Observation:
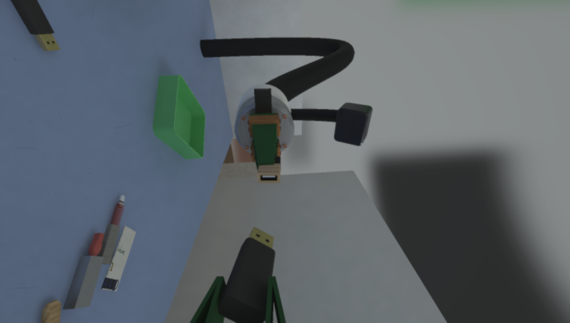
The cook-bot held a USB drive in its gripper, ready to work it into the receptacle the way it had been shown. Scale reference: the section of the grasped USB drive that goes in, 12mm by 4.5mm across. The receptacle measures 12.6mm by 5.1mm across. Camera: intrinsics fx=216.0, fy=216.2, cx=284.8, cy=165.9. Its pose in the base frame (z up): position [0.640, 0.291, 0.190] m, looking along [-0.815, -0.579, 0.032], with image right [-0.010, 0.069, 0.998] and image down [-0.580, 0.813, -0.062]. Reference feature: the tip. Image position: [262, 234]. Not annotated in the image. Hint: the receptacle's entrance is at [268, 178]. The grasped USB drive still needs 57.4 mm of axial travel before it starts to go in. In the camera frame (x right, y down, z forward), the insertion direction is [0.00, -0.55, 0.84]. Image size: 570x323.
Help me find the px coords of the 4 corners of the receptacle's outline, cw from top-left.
[260, 175], [277, 175], [277, 180], [260, 180]
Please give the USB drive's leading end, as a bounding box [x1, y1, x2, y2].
[249, 226, 274, 243]
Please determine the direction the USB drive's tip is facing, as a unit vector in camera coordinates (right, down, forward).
[0.05, -0.26, 0.96]
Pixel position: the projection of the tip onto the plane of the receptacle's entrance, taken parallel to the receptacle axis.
[269, 171]
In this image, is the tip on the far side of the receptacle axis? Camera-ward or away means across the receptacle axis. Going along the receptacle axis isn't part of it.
no
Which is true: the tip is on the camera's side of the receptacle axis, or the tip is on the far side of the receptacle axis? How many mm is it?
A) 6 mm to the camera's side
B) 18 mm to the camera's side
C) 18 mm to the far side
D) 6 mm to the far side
A
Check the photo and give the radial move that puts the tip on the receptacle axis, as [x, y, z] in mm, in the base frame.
[-5.6, 2.1, -0.6]
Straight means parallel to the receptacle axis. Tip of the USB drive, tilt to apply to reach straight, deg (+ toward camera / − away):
17.5°
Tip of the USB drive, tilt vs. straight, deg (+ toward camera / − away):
-17.5°
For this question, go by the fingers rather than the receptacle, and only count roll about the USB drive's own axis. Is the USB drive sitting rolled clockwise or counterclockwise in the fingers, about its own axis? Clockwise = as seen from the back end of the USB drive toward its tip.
clockwise
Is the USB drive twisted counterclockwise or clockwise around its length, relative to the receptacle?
clockwise
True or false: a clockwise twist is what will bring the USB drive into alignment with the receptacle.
False
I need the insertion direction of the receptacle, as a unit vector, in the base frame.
[-0.36, -0.93, 0.06]
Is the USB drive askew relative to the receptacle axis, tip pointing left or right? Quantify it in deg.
right, 5.0°
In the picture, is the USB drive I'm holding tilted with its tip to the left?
No
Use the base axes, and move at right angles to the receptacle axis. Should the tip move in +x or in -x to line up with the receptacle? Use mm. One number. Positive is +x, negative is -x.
-6
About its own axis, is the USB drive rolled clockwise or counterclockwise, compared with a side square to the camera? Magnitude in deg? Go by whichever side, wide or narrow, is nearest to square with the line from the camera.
clockwise, 16.4°
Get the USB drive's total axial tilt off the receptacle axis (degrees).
18.2°
